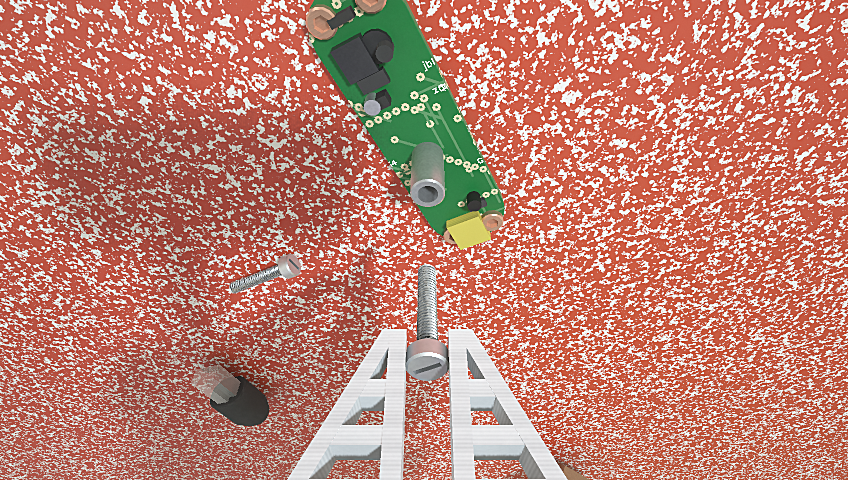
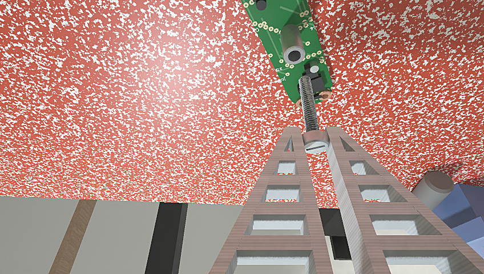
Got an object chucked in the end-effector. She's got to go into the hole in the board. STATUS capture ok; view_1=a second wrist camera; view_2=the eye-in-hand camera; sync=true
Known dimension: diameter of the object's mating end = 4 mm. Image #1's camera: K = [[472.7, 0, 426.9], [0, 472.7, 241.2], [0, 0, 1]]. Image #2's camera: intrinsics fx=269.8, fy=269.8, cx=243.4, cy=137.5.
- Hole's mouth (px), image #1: (427, 194)
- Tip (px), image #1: (427, 270)
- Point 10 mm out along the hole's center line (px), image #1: (427, 221)
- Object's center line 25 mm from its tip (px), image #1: (427, 363)
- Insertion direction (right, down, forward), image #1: [0.00, -0.69, 0.73]
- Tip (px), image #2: (304, 80)
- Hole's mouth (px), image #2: (294, 56)
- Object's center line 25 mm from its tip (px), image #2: (314, 144)
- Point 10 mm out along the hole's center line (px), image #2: (297, 71)
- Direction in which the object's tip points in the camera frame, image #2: [0.00, -0.84, 0.54]
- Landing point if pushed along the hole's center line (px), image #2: (296, 45)
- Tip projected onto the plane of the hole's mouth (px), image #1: (427, 209)
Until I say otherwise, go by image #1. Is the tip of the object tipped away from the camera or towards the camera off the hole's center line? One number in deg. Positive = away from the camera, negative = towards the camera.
7
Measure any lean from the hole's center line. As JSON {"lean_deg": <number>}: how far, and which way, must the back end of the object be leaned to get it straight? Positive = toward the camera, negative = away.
{"lean_deg": -7}
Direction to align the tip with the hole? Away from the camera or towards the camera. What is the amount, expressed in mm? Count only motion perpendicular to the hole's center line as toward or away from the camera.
Towards, 5 mm
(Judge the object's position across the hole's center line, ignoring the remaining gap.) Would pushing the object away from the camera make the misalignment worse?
Yes
